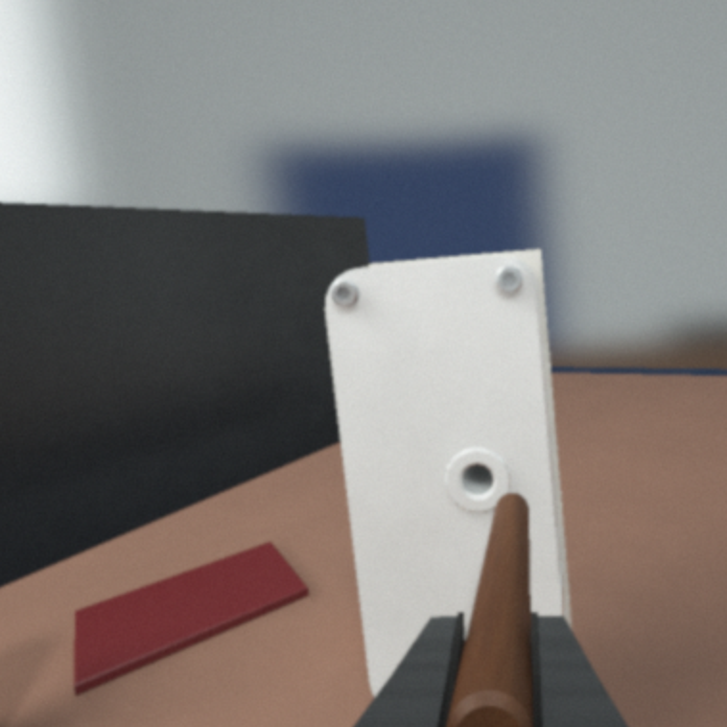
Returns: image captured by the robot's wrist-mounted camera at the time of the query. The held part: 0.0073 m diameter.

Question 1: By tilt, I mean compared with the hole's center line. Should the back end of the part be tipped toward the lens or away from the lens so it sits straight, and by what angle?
Away from the lens, 10.9°
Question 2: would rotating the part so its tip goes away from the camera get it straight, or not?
no
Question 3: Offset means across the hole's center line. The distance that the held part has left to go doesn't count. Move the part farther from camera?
Yes
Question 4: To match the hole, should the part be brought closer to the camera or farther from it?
Farther
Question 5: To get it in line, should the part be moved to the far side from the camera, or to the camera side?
To the far side from the camera, 2 mm.
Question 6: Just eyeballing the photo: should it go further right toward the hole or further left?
It should go further left.
